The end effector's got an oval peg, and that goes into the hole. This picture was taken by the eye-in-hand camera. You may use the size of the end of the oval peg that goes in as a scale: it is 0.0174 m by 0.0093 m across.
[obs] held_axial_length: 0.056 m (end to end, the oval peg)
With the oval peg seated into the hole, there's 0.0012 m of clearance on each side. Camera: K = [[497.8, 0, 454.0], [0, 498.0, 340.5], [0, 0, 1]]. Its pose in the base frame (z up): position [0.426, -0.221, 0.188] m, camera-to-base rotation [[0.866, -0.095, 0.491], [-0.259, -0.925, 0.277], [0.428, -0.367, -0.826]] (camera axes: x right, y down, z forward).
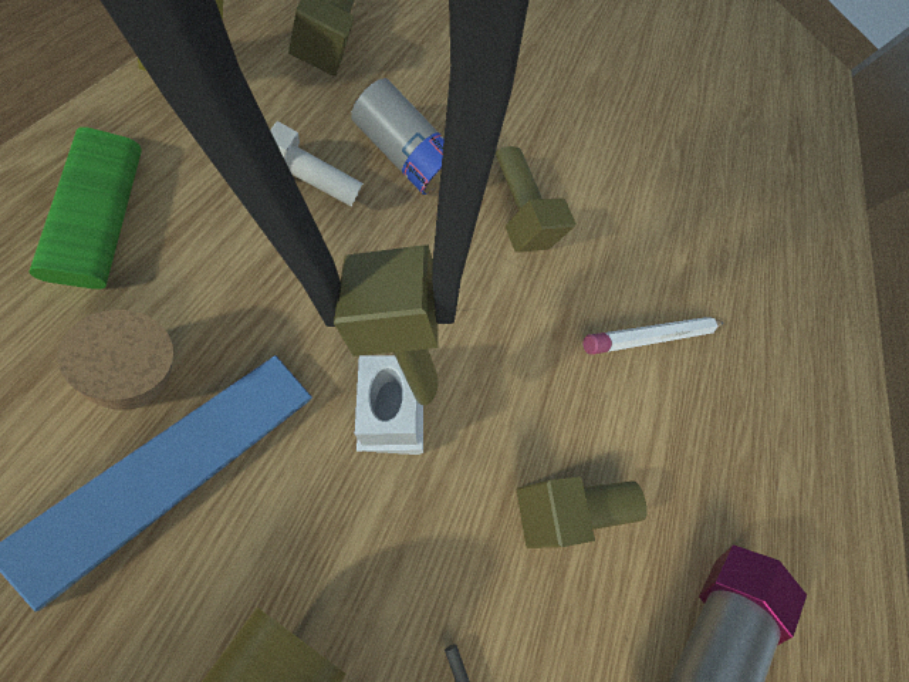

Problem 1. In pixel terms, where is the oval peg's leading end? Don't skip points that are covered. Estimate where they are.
[425, 384]

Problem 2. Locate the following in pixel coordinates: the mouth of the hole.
[386, 393]

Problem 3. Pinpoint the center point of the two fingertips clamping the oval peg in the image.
[390, 310]

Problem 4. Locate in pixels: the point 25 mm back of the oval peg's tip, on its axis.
[409, 345]

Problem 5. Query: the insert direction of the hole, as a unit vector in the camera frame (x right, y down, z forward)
[-0.03, 0.40, 0.92]

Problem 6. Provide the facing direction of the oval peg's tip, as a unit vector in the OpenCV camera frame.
[0.16, 0.56, 0.81]

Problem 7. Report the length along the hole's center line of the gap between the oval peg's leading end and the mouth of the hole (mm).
2.9

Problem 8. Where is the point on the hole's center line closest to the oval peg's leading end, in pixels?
[385, 390]

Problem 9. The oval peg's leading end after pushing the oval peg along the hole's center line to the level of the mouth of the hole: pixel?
[425, 387]

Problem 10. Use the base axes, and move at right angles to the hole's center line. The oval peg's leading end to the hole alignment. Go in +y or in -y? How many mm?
1.3 mm +y

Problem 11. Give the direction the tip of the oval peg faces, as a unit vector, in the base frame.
[0.48, -0.34, -0.81]

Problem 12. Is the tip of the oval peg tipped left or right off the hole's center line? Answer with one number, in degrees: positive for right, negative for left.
8.4

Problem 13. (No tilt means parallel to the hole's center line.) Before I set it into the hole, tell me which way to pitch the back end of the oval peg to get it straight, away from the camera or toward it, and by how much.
Toward the camera by 13.5°

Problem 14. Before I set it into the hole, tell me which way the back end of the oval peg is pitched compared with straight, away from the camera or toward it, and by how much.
Away from the camera by 13.5°

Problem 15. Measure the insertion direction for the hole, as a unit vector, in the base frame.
[0.39, -0.11, -0.92]

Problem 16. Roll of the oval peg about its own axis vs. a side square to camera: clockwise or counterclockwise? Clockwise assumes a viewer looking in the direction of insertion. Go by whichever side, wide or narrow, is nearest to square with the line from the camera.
clockwise

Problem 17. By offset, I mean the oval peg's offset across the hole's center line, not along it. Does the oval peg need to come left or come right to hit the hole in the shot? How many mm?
Left, 14.3 mm

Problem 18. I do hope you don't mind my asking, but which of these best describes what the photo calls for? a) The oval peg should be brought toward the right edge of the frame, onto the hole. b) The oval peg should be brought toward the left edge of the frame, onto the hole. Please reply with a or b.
b
